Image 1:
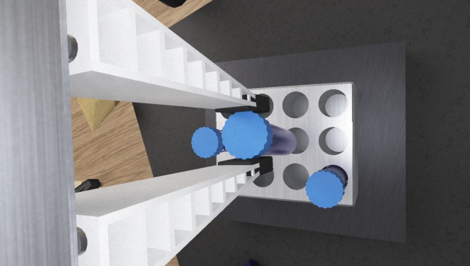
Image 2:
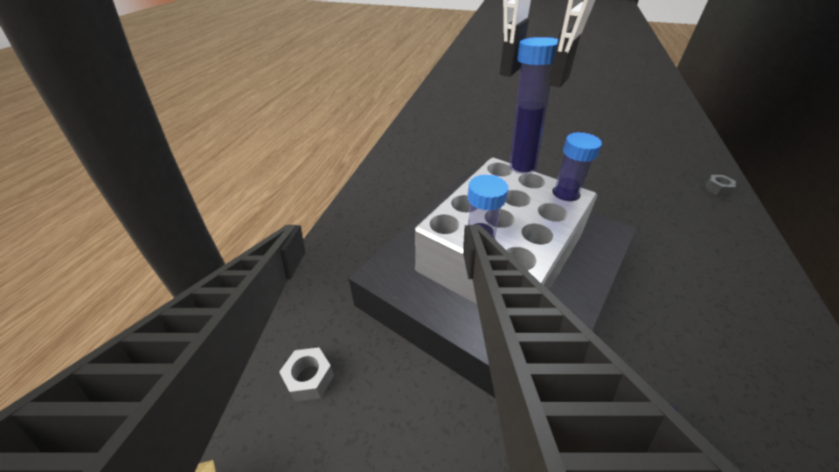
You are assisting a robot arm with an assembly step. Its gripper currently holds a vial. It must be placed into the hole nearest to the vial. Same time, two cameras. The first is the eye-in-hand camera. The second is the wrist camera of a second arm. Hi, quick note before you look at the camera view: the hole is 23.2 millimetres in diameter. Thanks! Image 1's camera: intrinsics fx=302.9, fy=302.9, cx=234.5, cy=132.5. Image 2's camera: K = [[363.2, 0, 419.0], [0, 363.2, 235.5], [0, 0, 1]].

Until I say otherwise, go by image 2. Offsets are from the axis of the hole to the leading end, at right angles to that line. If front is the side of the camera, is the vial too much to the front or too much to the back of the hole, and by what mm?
Too much to the front, 1.8 mm.

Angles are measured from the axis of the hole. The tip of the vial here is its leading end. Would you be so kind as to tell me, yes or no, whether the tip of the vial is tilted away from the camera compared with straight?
No

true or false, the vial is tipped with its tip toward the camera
true

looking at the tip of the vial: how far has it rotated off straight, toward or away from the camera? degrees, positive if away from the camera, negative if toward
-3.8°

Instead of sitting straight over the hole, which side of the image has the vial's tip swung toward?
Right
